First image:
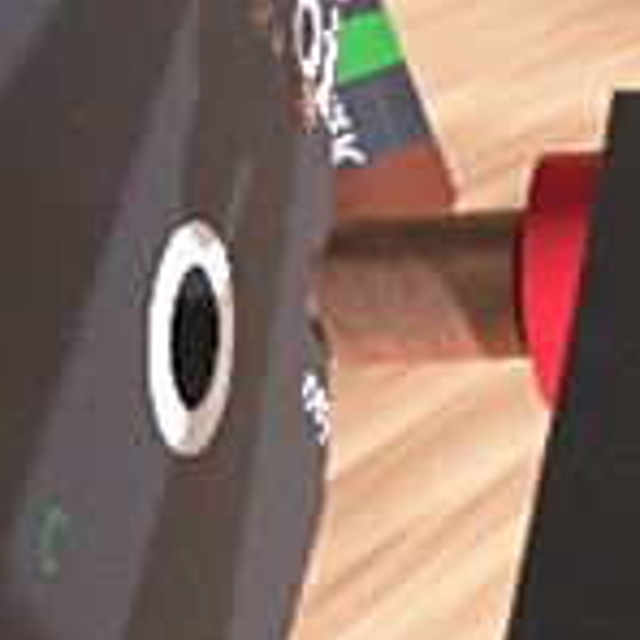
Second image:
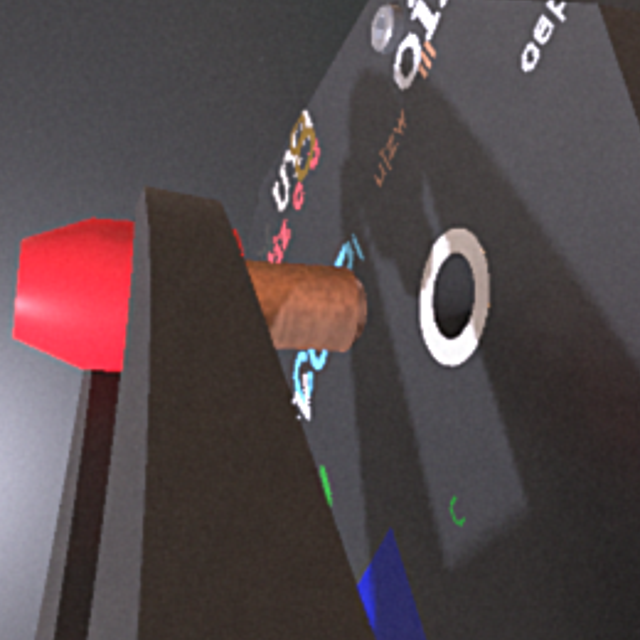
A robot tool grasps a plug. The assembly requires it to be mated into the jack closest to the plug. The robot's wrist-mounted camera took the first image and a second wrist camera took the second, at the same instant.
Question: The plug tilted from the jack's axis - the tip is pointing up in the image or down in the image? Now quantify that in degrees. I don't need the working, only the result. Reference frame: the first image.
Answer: Down, 1°
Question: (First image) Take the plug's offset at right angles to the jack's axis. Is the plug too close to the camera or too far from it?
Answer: Too close
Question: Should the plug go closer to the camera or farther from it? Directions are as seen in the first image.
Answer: Farther
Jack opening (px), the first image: [194, 336]
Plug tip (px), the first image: [324, 292]
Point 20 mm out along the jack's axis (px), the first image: [510, 329]
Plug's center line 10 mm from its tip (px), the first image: [485, 284]
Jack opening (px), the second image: [452, 295]
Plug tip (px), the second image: [355, 309]
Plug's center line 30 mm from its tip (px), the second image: [74, 291]
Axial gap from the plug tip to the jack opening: 9.2 mm
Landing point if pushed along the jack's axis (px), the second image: [435, 319]
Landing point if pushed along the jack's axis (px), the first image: [175, 296]
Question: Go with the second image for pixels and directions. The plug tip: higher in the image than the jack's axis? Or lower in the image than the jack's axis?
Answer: Lower
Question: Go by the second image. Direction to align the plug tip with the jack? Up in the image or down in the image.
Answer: Up
